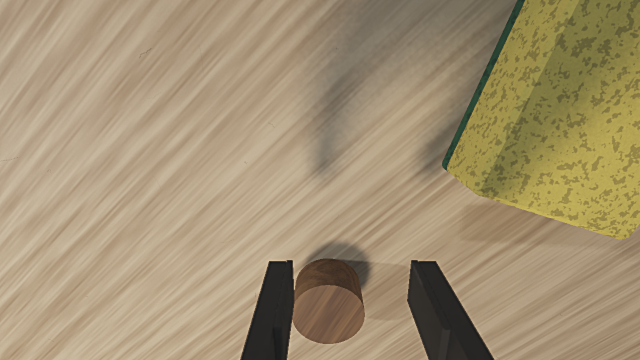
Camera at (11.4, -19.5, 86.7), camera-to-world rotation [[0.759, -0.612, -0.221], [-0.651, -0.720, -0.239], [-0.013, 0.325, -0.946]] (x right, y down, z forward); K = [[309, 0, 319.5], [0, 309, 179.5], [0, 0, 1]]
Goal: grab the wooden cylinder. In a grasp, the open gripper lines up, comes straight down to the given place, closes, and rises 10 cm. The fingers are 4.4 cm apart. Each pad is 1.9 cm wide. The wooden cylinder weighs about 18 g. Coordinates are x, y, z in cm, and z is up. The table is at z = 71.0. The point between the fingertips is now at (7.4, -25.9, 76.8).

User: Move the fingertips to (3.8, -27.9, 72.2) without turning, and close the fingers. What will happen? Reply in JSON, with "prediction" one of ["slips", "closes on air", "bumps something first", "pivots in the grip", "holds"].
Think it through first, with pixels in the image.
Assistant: Open fingertips: (278, 287) and (356, 287)
Their height above the table: 1.2 cm
Way in: a finger hits the wooden cylinder at (362, 315).
Answer: {"prediction": "bumps something first"}

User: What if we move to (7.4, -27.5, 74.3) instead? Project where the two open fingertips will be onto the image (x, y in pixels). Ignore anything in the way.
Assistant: (321, 268) and (414, 268)

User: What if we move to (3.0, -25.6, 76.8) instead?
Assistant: (210, 333) and (316, 333)

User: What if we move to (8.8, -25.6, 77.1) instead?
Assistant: (316, 259) and (439, 259)

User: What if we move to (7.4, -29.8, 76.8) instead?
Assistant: (356, 340) and (463, 340)
